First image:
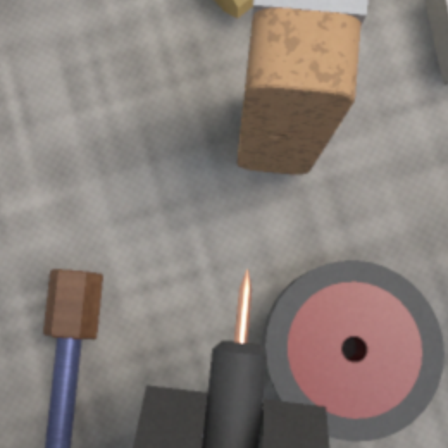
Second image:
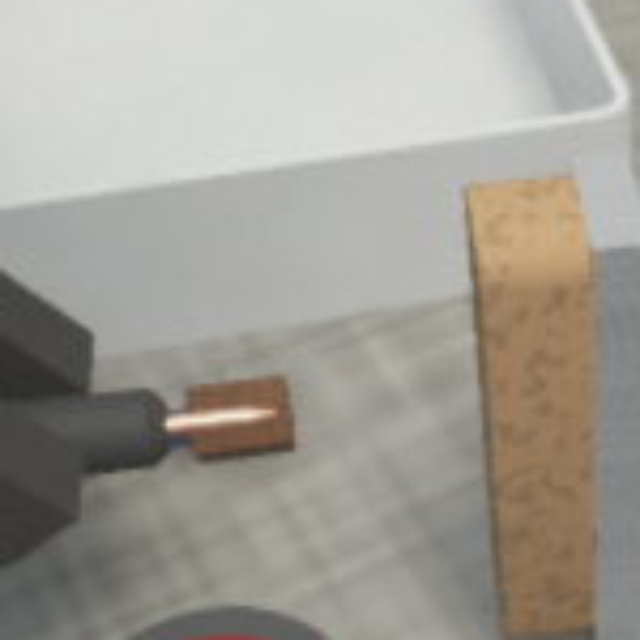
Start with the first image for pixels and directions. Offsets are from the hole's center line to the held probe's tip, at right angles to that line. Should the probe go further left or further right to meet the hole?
right

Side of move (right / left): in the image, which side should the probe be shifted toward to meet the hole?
Right

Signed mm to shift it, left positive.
-3.6 mm
